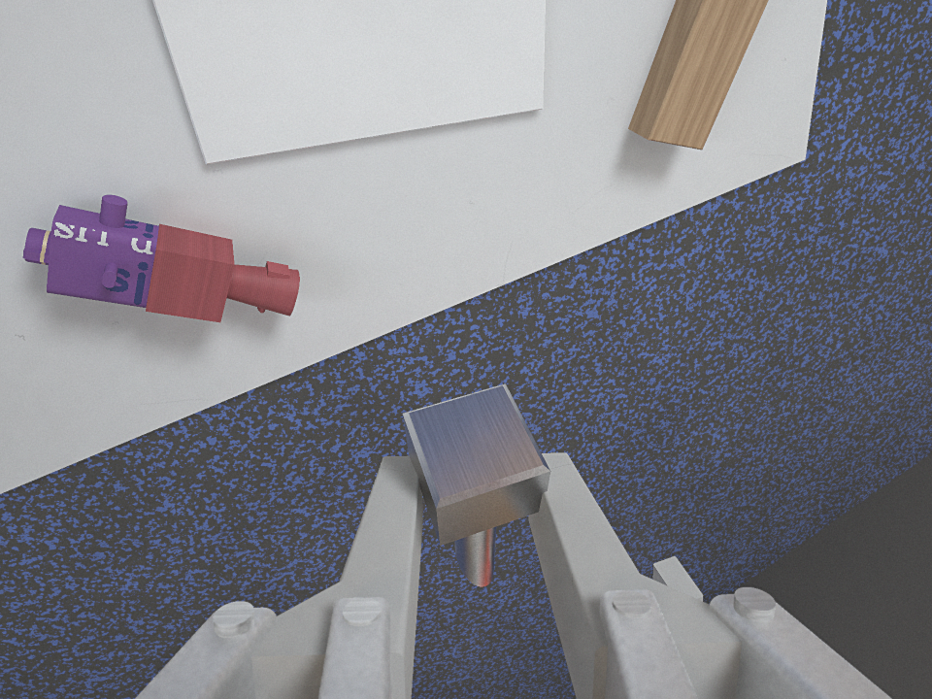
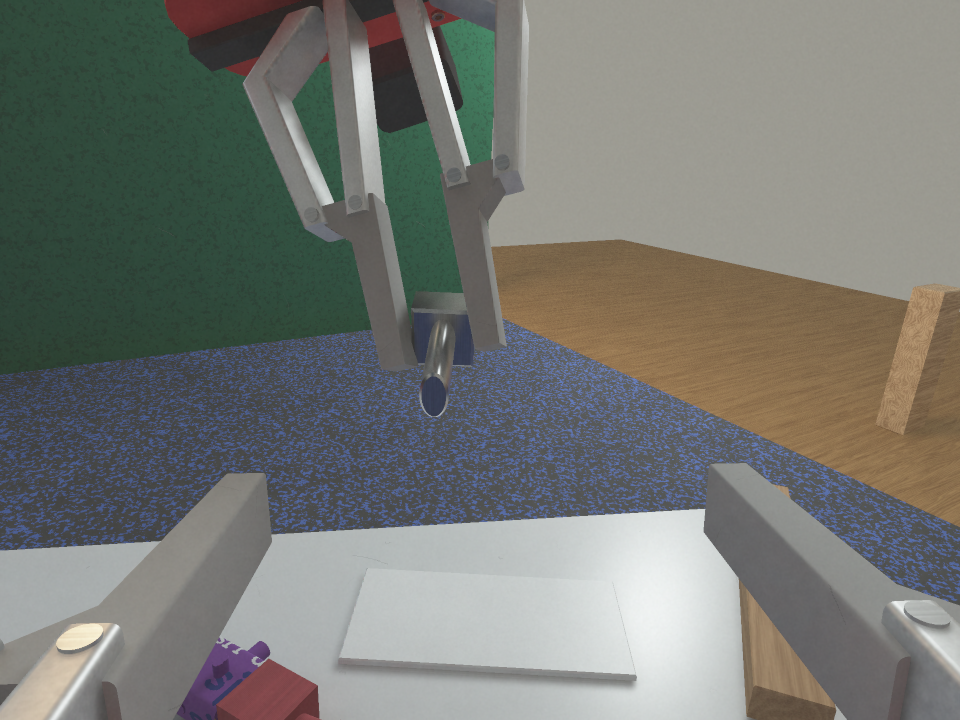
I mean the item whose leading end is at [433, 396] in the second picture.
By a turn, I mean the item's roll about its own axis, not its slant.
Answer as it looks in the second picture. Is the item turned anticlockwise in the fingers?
No
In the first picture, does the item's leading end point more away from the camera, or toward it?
Away
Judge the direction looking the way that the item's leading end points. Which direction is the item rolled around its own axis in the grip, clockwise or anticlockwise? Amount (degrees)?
18° anticlockwise
